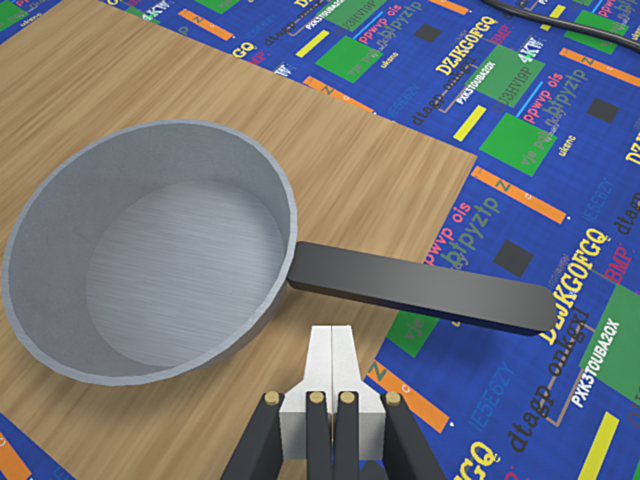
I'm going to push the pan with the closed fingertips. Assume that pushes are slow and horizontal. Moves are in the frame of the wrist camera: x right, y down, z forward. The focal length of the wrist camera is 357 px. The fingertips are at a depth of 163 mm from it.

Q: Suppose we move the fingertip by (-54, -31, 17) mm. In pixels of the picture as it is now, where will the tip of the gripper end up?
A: (222, 274)

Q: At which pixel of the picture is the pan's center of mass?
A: (190, 256)

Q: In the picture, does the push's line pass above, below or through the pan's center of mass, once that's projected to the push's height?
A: Through it

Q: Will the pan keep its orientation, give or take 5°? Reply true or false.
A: true

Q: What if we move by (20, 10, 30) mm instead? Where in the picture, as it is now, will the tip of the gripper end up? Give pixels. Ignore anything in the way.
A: (367, 348)

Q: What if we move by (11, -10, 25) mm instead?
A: (351, 313)
